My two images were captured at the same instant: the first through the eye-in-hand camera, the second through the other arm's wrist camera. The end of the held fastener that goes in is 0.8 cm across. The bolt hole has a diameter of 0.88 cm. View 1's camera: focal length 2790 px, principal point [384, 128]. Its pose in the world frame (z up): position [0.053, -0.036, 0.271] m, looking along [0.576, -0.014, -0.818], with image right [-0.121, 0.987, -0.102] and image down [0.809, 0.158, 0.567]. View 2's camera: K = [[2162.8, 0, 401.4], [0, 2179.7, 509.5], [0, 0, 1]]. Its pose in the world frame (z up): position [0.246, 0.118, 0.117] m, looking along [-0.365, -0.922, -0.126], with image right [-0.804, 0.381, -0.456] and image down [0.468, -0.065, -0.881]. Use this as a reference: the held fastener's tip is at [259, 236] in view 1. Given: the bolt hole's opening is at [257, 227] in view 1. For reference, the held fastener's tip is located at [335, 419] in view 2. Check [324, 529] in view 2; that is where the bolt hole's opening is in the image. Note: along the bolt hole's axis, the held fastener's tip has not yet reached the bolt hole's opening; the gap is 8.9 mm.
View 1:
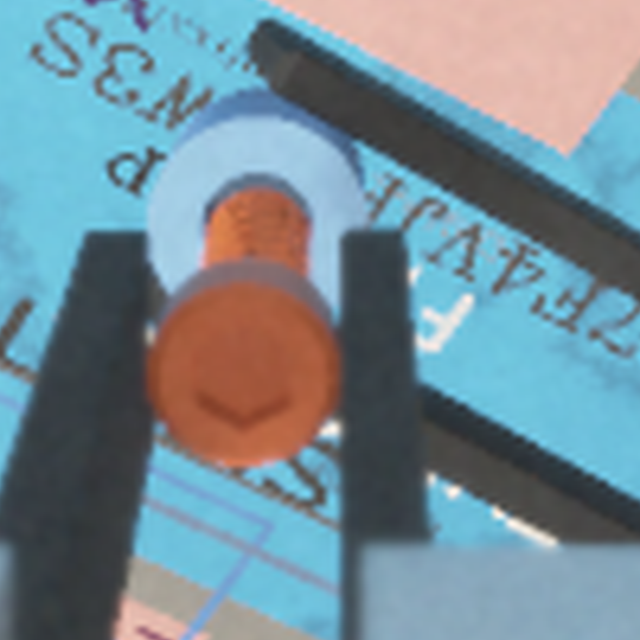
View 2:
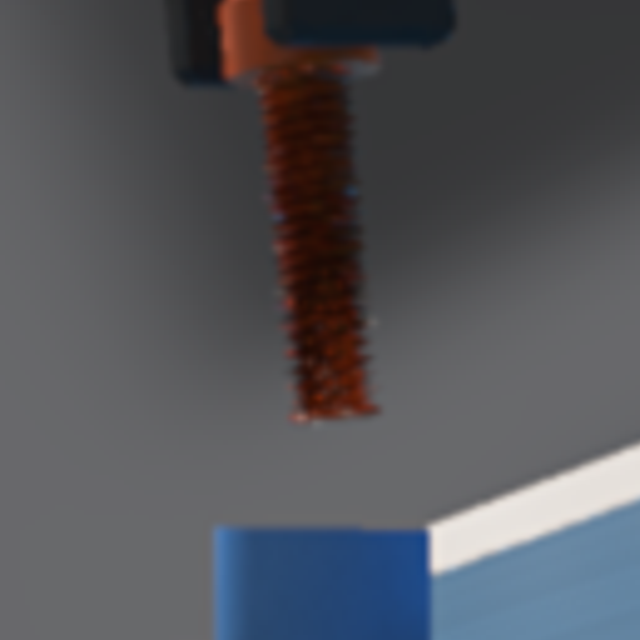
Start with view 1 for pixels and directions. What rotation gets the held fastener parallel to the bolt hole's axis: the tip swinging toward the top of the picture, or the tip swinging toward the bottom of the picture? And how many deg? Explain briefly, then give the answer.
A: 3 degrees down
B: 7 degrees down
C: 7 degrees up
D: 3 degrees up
Tip at [259, 236]
30 mm back along its center line: [245, 357]
If it were straight, that would be at [247, 306]
The difference has a component of 52.0 px toward the bottom of the picture
At about 15.15 px/mm, that's 52.0 / 15.15 = 3.4 mm
Its back end leans asin(3.4 / 30) = 7° that way, so its tip points toward the top of the picture
Answer: B
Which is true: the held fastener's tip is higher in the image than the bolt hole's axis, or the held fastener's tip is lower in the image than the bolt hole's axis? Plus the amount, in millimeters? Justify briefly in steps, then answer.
Tip at [259, 236], bolt hole at [257, 227]
Gap along the axis ≈ 8.9 mm
Pushed straight in, it lands at [262, 218]
Its miss has a component of 8.8 px toward the top of the picture
Scale that way ≈ 12.56 px/mm
Offset = 8.8 / 12.56 = 0.7 mm
Answer: higher, 0.7 mm
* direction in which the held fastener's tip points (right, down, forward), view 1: [-0.01, -0.23, 0.97]
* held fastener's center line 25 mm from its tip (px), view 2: [306, 110]
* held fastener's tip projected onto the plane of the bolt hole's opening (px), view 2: [334, 529]
